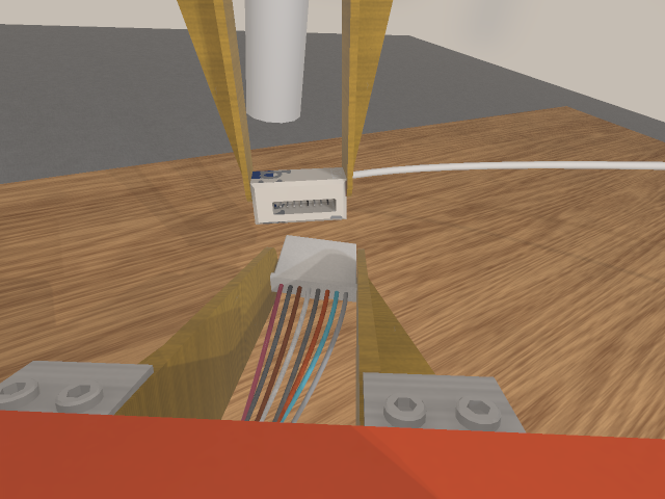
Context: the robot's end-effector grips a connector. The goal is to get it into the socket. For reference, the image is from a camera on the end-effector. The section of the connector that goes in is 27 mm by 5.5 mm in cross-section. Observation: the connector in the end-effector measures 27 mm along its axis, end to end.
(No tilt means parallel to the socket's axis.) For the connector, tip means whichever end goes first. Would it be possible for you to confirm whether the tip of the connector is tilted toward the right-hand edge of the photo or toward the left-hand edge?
It is tilted toward the right-hand edge.

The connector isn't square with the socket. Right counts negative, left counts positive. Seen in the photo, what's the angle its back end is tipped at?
9°

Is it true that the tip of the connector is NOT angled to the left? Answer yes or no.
yes

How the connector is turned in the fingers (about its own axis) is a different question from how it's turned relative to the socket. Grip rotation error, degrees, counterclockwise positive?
-7°

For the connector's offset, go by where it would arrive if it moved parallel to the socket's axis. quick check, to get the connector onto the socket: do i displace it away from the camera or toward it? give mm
toward the camera, 4 mm

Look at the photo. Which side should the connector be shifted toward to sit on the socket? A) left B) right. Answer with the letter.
A

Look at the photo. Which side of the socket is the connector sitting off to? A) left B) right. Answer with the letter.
B

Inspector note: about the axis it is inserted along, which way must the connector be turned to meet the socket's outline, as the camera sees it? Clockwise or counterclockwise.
counterclockwise

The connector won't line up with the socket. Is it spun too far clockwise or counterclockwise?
It's spun 7° too far clockwise.

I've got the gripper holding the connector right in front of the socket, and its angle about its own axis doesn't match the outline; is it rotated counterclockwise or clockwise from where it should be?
It's rotated 7° clockwise from where it should be.
